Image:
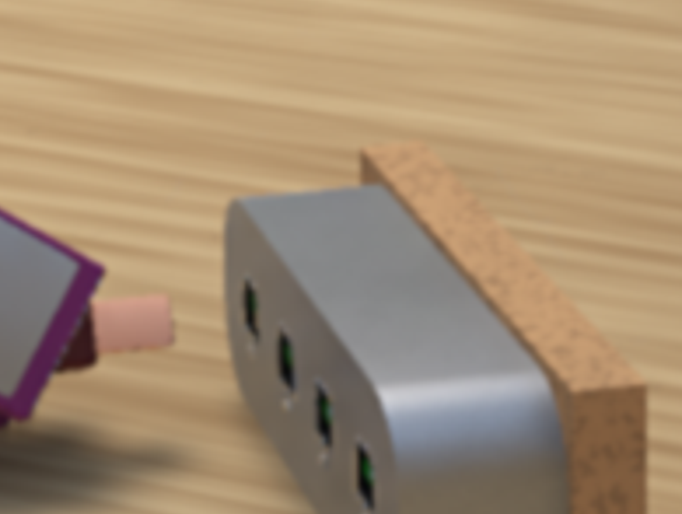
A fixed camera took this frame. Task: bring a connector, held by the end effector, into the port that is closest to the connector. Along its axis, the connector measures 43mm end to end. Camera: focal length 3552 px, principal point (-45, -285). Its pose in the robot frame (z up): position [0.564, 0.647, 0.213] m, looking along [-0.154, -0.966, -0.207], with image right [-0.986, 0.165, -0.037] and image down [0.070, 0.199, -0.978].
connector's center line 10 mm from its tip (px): (100, 327)

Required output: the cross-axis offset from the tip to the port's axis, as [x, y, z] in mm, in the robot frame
[0.0, -0.8, 0.3]

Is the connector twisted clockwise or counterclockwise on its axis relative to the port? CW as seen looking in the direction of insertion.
counterclockwise
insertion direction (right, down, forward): [0.99, -0.07, 0.15]
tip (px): (167, 320)
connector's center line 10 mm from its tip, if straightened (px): (100, 327)

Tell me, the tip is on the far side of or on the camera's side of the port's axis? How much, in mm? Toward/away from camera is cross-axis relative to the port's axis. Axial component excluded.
Unclear from this view: probably between 3.0 mm to the camera's side and 7.0 mm to the far side. I'd look again from closer, or from another side.

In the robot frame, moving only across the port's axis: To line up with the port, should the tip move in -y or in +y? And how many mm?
-y, 0.8 mm
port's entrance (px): (250, 308)

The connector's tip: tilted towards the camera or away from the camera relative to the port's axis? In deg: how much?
0°

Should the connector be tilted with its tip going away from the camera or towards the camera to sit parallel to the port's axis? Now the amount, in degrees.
0°

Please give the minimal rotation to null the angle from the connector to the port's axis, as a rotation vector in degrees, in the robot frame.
[0, 0, 0]

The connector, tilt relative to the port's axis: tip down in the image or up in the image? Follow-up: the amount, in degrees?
0°

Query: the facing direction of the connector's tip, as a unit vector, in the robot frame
[-1.00, 0.00, 0.00]

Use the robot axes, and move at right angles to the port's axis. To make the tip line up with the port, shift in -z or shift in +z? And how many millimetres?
+z, 0.3 mm
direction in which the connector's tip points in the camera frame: [0.99, -0.07, 0.15]
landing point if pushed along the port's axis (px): (252, 312)
